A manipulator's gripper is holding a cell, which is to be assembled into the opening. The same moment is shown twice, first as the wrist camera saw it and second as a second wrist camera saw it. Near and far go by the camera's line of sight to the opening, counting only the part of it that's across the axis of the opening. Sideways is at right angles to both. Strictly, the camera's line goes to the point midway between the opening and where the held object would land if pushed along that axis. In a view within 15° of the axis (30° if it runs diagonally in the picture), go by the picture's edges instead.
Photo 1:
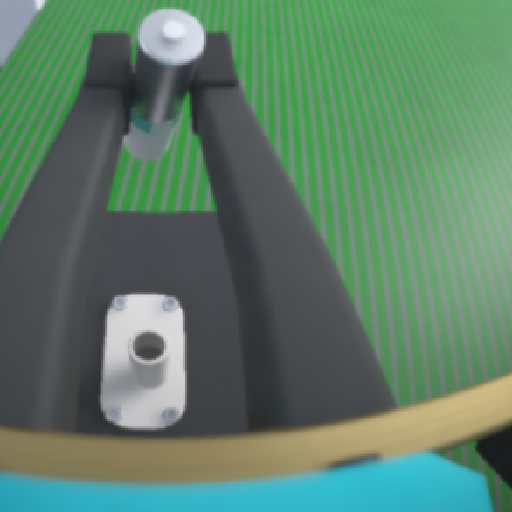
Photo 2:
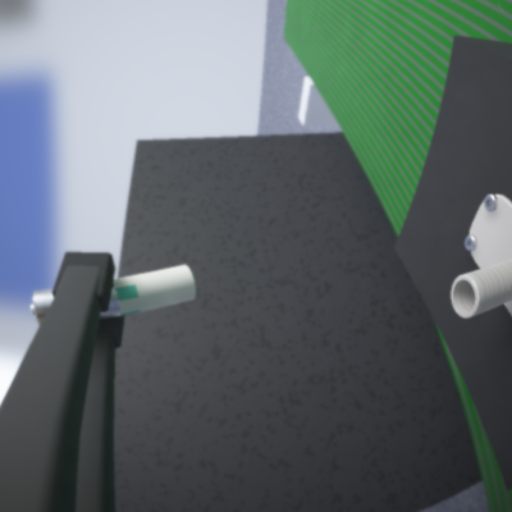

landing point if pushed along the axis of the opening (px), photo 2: (436, 250)
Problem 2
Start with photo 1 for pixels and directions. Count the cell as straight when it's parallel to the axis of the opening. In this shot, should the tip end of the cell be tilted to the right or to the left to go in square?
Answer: It should be tilted to the right.
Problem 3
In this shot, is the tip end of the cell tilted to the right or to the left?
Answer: It's tilted to the left.
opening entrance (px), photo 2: (463, 296)
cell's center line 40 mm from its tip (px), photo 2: (50, 308)
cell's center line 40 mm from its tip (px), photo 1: (169, 48)
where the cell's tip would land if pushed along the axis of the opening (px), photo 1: (152, 294)
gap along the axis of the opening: 83.8 mm
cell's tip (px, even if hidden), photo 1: (146, 140)
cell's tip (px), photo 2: (189, 282)
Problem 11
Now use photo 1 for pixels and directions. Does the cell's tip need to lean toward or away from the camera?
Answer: It needs to lean toward the camera.
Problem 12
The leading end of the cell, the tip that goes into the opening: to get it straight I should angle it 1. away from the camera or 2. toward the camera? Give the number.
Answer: 2
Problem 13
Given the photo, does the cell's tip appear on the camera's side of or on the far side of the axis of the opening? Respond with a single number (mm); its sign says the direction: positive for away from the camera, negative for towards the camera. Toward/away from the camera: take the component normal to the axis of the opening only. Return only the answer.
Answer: 20.5
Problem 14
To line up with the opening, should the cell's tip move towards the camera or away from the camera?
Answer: towards
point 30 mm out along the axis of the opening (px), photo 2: (385, 319)
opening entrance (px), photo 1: (148, 345)
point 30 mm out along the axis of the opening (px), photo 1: (146, 313)
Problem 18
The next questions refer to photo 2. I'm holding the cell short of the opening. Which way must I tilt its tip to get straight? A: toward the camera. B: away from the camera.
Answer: A
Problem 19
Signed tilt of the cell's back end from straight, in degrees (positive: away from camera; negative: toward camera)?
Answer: -18°
